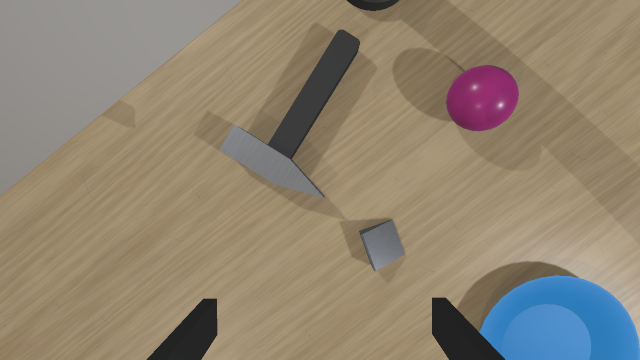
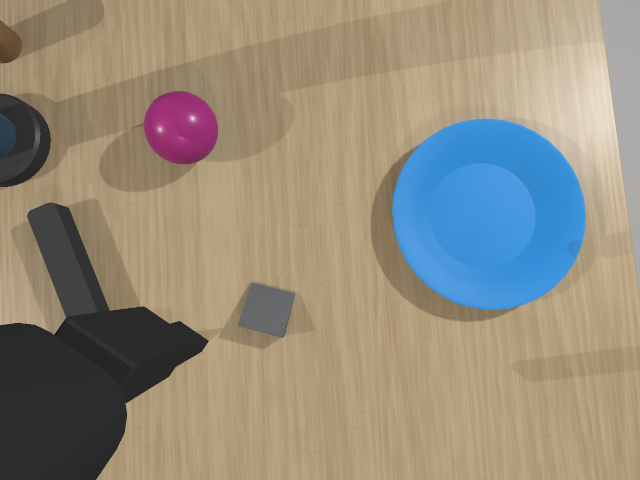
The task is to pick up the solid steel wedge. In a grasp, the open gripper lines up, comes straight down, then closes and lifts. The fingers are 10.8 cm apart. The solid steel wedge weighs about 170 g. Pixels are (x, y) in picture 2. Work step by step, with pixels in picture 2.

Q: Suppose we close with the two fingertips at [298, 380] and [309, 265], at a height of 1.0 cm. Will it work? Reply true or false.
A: Way in: clear.
Between the pads: nothing. They close 0.5 cm to the side of it.
Answer: false
